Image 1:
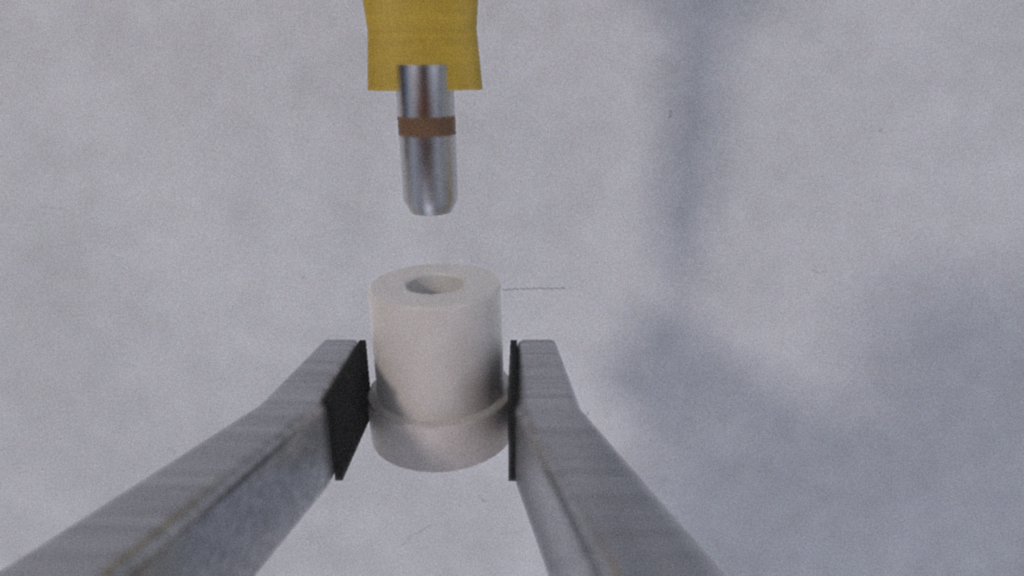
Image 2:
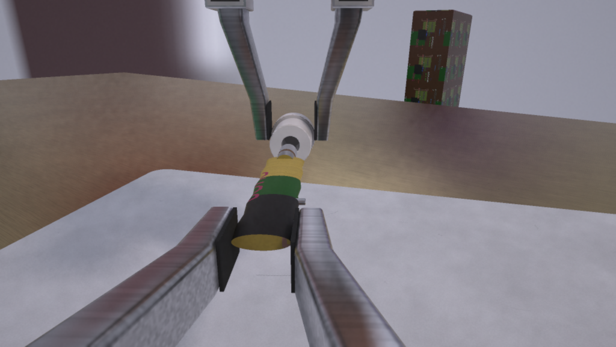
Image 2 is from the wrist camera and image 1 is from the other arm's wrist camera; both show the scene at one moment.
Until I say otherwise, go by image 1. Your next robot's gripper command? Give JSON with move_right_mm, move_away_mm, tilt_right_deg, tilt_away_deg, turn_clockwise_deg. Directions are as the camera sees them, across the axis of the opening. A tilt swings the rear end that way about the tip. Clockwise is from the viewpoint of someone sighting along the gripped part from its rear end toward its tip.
{"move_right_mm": 0.0, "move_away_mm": 0.0, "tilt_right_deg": 0, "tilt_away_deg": 0, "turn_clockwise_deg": 0}
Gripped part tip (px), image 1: [431, 211]
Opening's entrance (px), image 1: [435, 283]
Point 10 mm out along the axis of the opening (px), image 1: [431, 213]
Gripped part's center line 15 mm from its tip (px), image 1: [425, 95]
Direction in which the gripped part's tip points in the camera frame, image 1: [0.01, 0.94, 0.34]
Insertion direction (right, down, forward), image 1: [0.01, 0.94, 0.34]
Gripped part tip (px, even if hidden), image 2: [288, 151]
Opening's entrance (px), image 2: [290, 145]
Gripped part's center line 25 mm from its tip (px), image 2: [283, 169]
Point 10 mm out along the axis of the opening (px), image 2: [288, 151]
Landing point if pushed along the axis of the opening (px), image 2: [290, 145]
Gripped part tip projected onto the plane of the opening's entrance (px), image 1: [435, 283]
